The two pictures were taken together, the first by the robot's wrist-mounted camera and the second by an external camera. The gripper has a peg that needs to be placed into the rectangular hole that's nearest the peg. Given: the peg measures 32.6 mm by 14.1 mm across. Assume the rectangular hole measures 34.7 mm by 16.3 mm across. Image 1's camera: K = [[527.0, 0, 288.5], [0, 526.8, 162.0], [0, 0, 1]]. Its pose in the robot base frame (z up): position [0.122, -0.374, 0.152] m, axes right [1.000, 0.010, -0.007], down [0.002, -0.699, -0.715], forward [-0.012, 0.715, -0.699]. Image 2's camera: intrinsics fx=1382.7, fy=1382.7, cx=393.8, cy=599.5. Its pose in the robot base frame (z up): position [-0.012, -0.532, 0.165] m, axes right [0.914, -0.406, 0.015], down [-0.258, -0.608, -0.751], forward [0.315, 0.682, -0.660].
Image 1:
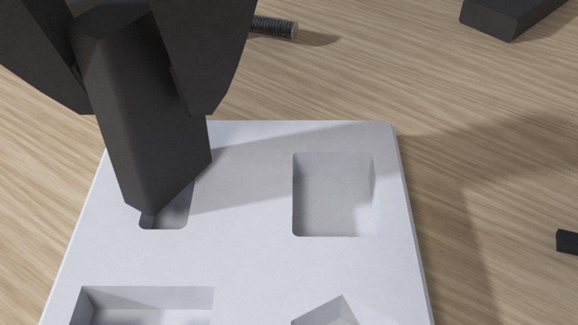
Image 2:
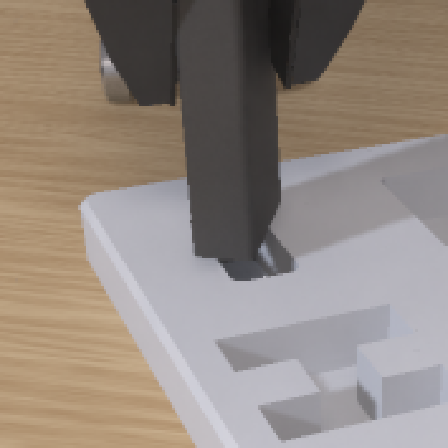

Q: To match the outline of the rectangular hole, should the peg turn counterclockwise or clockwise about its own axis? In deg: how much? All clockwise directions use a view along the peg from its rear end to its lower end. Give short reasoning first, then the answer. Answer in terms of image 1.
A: Across its lower end, its midline runs from [136, 209] to [199, 152]
Matched to the rectangular hole, that would run from [161, 215] to [177, 148]
So it's rolled about 32° clockwise
Answer: counterclockwise, 32°

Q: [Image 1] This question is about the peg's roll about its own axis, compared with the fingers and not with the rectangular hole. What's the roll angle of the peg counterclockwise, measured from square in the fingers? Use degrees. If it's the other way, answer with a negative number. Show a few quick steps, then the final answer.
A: Across its lower end, its midline runs from [136, 209] to [199, 152]
Square in the fingers, that would run from [161, 215] to [177, 148]
So it's rolled about 32° clockwise
Answer: -32

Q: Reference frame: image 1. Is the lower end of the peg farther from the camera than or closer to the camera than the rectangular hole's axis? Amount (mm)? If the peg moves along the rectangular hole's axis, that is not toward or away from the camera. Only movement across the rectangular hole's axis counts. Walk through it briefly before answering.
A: Image 1: lower end at [169, 179], rectangular hole at [170, 190]
Image 2: lower end at [238, 226], rectangular hole at [243, 243]
Let g be the gap along the axis, d the offset away from image 1's camera, and s the offset to the right in image 1
s ≈ 0.7 mm
In image 1 it looks 3.8 mm out along the axis: 0.7 g + 0.72 d = 3.8
In image 2 it looks -0.7 mm across the axis (right is positive): -0.6 d + 0.8 s = -0.7
Solving: g = 3.3 mm, d = 2.1 mm
Answer: farther, 2.1 mm

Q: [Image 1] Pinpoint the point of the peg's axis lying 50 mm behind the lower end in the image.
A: [140, 57]

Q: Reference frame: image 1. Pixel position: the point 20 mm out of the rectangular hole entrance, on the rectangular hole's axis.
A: [160, 148]

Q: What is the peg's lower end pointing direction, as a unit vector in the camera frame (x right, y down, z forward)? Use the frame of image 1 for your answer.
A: [0.01, 0.72, 0.70]

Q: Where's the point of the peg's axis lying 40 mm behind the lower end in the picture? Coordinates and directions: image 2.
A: [227, 50]

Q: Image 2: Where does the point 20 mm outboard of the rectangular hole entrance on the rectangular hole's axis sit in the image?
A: [238, 160]

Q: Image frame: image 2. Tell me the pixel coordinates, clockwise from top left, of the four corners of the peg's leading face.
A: [225, 193], [282, 197], [254, 261], [191, 256]

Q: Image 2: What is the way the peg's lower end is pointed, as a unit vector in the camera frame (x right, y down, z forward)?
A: [-0.02, 0.75, 0.66]

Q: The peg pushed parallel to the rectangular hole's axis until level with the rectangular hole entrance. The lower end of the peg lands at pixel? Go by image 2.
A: [239, 239]

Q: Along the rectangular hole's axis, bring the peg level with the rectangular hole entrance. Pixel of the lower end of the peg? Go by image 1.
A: [171, 185]
